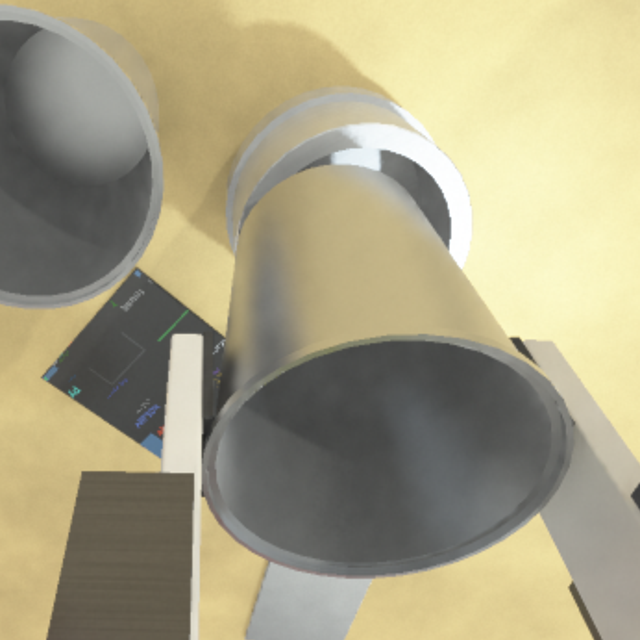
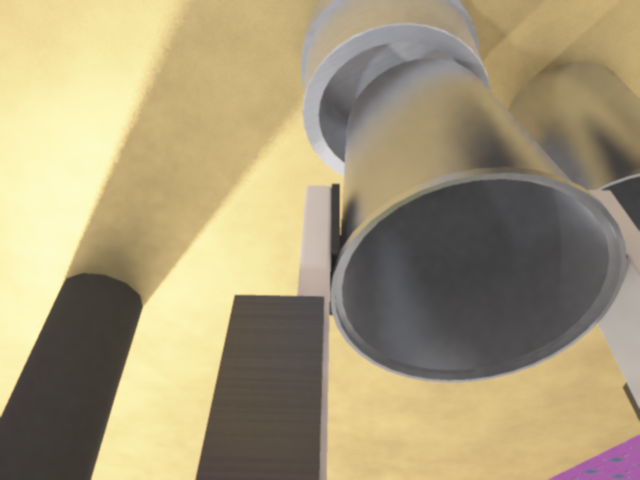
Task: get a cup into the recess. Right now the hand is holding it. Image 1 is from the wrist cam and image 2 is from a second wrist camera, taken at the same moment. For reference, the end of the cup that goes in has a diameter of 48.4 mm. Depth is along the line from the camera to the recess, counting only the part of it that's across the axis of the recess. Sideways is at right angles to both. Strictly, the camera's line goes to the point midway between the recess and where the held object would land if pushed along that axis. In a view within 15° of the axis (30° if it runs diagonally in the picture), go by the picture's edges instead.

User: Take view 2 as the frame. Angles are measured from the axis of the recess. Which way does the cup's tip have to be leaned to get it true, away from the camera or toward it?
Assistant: Toward
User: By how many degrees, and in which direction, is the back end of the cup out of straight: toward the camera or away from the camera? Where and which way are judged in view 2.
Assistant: 7.3°, toward the camera
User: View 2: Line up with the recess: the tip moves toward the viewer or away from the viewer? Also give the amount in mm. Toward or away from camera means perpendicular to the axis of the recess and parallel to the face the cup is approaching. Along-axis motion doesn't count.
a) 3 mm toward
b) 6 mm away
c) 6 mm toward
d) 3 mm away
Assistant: a
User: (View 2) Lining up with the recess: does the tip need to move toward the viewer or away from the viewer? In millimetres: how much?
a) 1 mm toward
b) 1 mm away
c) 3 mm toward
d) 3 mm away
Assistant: c
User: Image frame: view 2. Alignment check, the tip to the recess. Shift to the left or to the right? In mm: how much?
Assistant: 7 mm left
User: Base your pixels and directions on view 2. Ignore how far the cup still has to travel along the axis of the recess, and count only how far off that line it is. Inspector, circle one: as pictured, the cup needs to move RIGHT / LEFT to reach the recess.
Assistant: Left
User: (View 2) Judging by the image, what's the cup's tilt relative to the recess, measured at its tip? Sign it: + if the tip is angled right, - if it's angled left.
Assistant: -3.0°
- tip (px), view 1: [328, 256]
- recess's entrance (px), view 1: [351, 249]
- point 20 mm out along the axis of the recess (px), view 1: [366, 278]
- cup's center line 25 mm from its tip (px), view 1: [340, 310]
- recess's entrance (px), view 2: [395, 116]
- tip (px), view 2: [419, 131]
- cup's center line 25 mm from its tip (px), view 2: [432, 170]
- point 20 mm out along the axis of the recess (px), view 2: [400, 152]
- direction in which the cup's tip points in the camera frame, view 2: [0.00, -0.63, 0.78]
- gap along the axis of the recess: 8 mm
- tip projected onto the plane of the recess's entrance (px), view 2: [417, 118]
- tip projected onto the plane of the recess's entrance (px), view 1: [324, 245]
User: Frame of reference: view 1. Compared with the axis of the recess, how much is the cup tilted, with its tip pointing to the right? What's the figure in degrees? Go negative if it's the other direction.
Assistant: 4.8
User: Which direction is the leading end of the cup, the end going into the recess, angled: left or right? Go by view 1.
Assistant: right
